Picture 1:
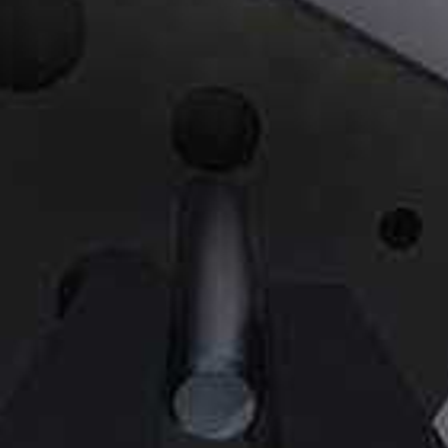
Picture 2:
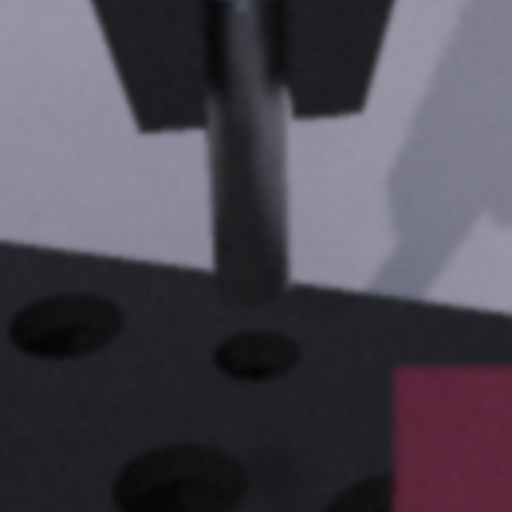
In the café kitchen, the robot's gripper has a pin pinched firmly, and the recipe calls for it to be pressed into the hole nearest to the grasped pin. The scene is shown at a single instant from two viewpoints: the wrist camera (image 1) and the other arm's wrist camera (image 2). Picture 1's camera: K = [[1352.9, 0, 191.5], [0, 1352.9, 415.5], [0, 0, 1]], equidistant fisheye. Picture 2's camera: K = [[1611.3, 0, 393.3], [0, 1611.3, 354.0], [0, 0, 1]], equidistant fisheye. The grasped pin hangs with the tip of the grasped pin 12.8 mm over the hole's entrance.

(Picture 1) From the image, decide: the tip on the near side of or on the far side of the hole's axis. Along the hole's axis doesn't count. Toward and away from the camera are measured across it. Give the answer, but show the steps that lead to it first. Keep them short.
Picture 1: tip at (212, 205), hole at (216, 129)
Picture 2: tip at (253, 288), hole at (256, 355)
Let g be the gap along the axis, d the offset away from picture 1's camera, and s the offset to the right in picture 1
s ≈ -0.7 mm
In picture 1 it looks 8.3 mm out along the axis: 0.27 g + 0.96 d + 0.01 s = 8.3
In picture 2 it looks 7.5 mm out along the axis: 0.82 g - 0.57 d + 0.09 s = 7.5
Solving: g = 12.7 mm, d = 5.1 mm
Answer: Far side
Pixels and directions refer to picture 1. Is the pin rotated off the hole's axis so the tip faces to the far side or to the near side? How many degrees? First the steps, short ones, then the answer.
Tip at (212, 205)
30 mm back along its center line: (214, 347)
If it were straight, that would be at (215, 314)
The difference has a component of 34.2 px to the far side
At about 10.2 px/mm, that's 34.2 / 10.2 = 3.4 mm
Its tail end leans asin(3.4 / 30) = 7° that way, so its tip points to the near side
Answer: 7° to the near side
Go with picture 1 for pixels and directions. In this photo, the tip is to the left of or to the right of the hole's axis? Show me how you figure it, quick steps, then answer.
Tip at (212, 205), hole at (216, 129)
Gap along the axis ≈ 12.8 mm
Pushed straight in, it lands at (211, 171)
Its miss has a component of 6.1 px left
Scale that way ≈ 8.52 px/mm
Offset = 6.1 / 8.52 = 0.7 mm
Answer: Left
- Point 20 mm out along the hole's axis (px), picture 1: (218, 181)
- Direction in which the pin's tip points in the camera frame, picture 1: [0.01, -0.56, 0.83]
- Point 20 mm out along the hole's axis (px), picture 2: (247, 211)
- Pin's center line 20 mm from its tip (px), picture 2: (246, 142)
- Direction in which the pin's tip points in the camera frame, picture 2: [-0.02, 0.75, 0.66]
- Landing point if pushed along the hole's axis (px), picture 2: (259, 380)
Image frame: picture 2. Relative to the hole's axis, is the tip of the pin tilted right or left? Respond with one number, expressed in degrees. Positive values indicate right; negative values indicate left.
-1
